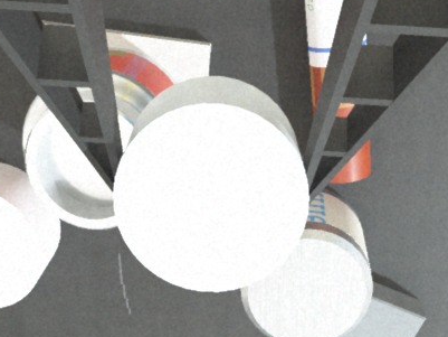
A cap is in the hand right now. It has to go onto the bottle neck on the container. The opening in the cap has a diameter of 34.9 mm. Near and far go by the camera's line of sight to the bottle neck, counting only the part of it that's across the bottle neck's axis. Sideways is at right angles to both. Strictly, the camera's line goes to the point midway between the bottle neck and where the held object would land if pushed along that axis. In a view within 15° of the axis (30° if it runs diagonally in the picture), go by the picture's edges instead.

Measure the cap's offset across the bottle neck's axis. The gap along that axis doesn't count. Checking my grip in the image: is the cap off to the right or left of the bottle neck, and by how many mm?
Right, 25.9 mm
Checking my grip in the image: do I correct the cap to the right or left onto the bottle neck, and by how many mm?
Left, 25.9 mm
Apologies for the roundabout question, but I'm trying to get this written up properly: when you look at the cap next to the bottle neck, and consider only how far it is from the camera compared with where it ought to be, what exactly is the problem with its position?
It's too close to the camera
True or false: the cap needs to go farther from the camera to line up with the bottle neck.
True
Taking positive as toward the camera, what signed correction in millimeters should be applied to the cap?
-20.3 mm
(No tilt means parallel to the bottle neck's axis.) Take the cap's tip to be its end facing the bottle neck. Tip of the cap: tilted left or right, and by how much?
Left by 4°
